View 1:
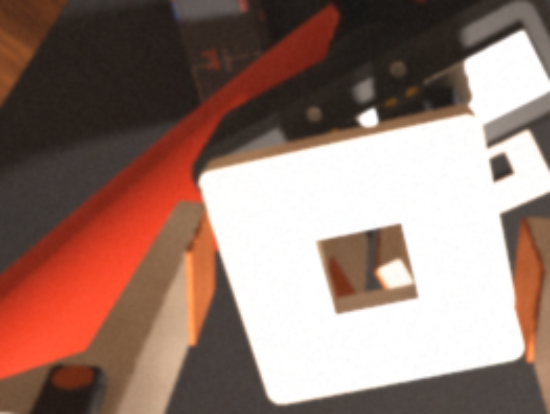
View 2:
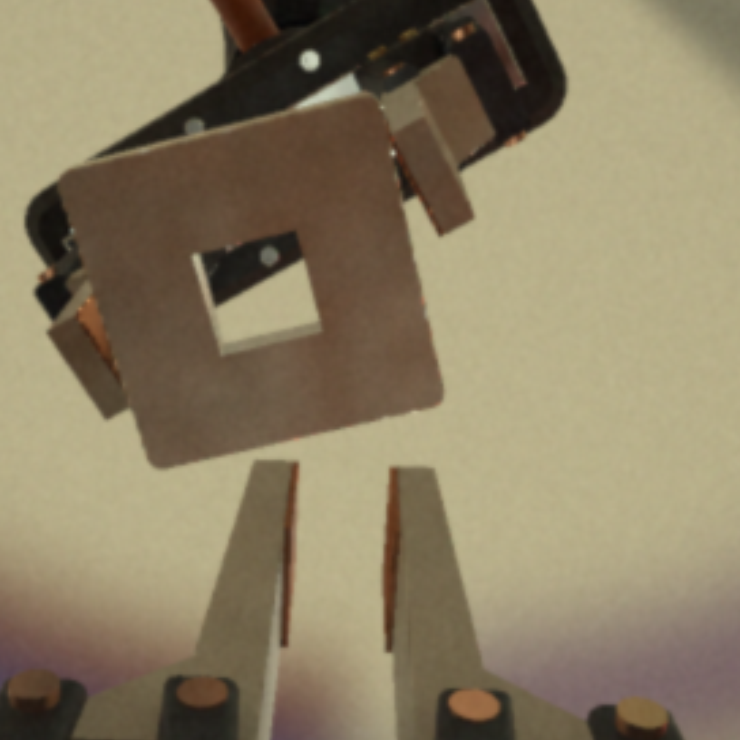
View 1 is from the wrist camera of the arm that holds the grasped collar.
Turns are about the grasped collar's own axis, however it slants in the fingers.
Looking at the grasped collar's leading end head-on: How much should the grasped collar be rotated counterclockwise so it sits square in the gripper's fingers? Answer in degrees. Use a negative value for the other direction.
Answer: 16

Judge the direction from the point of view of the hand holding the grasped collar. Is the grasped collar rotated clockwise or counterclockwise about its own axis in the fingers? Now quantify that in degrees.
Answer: Counterclockwise, 16°

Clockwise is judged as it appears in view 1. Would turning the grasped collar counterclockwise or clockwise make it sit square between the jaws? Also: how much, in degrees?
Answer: Clockwise, 16°

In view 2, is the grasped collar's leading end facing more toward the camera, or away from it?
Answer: Toward

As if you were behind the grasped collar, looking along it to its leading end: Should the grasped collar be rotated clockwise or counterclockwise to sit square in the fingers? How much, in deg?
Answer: Clockwise, 16°

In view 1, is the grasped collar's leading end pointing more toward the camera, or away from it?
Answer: Away
